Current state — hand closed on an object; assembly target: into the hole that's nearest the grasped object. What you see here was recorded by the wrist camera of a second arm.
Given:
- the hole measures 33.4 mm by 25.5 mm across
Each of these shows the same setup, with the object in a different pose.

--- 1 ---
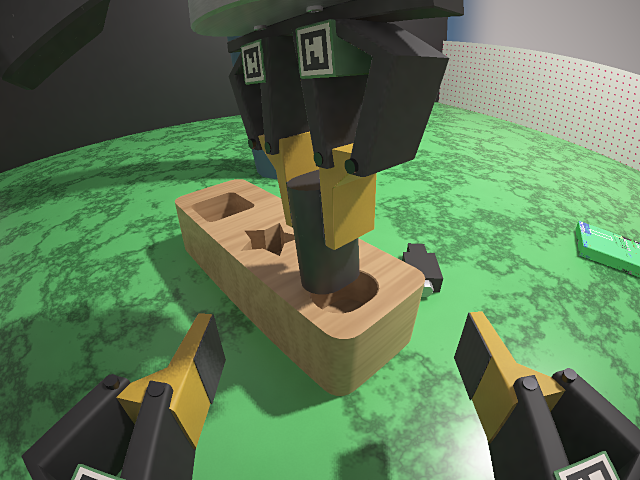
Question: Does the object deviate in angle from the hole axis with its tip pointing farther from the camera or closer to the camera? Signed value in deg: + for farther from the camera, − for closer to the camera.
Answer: -2
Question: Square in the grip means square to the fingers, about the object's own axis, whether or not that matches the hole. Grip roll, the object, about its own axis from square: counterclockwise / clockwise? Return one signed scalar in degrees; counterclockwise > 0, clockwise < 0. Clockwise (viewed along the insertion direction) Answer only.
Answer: 0
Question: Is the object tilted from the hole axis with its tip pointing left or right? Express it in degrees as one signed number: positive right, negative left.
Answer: 5
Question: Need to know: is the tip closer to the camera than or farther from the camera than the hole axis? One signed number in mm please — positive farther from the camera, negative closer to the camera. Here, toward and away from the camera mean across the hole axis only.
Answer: 5.3
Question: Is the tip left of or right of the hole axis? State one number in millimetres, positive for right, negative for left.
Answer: -6.7
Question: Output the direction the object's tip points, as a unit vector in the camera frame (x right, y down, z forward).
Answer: [0.08, 0.88, 0.47]

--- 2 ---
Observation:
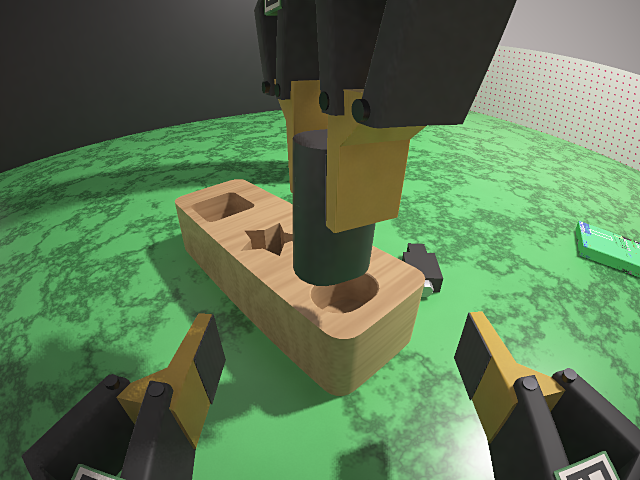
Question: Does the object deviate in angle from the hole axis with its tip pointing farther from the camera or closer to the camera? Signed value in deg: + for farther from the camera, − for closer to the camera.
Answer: 2
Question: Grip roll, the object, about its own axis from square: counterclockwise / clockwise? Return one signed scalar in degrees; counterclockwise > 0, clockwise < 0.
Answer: 0
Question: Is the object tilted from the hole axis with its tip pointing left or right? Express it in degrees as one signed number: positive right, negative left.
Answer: -2
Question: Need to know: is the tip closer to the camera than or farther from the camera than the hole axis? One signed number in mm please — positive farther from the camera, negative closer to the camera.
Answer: -17.0
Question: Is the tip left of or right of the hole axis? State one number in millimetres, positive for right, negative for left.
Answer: -5.7
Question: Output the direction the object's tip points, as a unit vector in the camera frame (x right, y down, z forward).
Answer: [-0.05, 0.84, 0.53]

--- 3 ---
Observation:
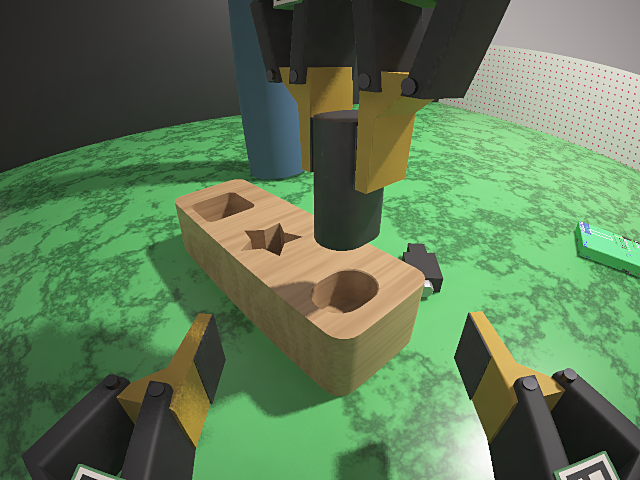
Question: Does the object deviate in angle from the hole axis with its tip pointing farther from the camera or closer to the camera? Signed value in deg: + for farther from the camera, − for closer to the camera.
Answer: 0
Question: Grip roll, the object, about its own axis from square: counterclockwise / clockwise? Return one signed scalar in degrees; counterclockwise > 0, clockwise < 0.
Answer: 0
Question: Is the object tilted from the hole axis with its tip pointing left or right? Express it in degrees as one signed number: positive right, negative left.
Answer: 0
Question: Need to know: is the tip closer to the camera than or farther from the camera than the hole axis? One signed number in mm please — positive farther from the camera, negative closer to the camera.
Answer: 0.0
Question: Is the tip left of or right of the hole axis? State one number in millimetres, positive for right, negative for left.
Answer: 0.0
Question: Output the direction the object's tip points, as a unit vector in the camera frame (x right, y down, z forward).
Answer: [-0.01, 0.86, 0.50]

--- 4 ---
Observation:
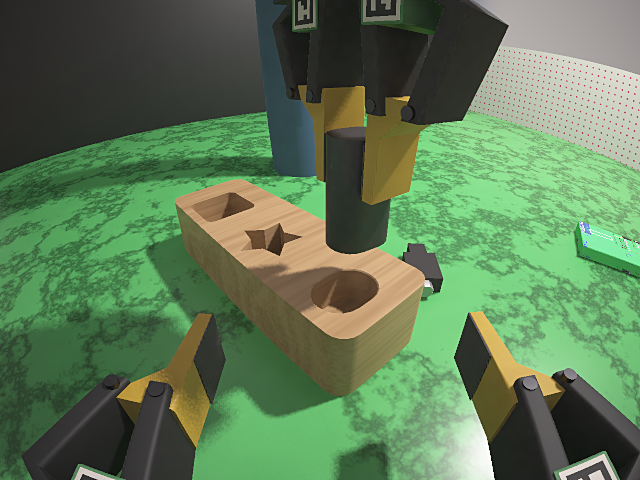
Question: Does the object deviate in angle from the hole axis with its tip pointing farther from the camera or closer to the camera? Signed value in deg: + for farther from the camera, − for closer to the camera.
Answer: 0
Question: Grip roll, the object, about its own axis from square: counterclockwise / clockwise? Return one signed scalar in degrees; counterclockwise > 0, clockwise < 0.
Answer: -6
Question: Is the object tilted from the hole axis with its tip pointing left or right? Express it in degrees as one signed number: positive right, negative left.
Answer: 0
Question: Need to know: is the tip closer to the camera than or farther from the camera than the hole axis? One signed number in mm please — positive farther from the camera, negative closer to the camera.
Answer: 10.5
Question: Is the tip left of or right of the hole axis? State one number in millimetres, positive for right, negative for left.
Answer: 3.9
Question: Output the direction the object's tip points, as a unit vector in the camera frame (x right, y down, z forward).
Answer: [-0.01, 0.86, 0.50]

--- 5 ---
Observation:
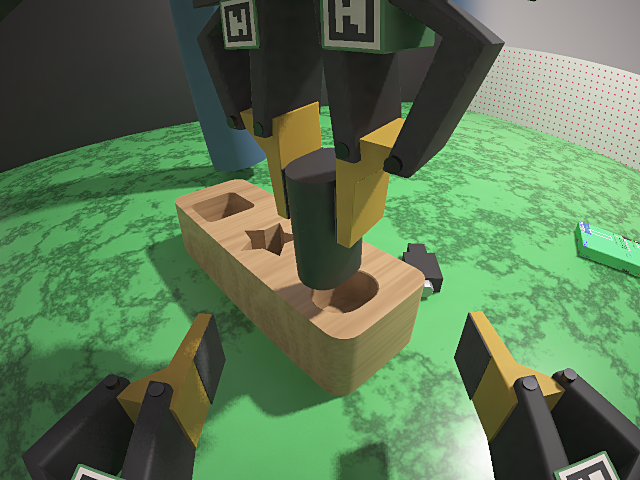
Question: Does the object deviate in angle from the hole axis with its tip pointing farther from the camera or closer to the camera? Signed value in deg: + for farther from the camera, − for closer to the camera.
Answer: 8
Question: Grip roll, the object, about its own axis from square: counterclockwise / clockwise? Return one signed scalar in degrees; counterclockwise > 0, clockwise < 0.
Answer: -6
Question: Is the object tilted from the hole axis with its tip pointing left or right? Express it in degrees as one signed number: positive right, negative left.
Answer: 2
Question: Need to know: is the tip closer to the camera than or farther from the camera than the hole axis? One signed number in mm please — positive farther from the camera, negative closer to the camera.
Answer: -3.8
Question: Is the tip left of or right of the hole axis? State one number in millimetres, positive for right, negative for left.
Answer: -6.9
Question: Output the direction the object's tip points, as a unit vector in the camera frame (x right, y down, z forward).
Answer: [0.04, 0.78, 0.62]
